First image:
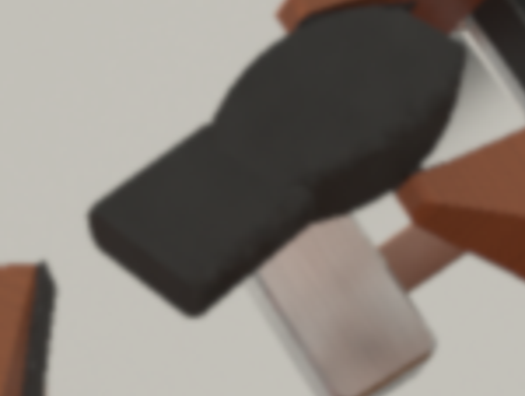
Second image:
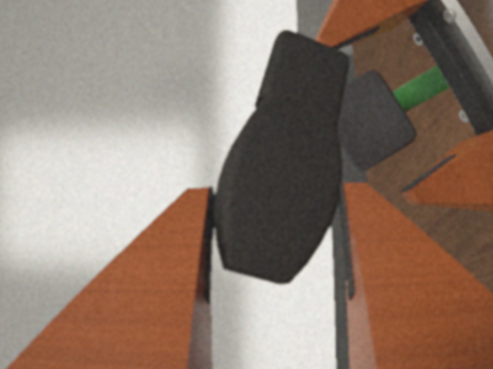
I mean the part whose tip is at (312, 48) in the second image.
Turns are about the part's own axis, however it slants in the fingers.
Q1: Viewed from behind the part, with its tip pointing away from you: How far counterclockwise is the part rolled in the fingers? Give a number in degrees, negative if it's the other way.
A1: -19
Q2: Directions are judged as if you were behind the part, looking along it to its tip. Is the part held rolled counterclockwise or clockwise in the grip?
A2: Clockwise
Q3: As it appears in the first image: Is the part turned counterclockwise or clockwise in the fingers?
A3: Counterclockwise
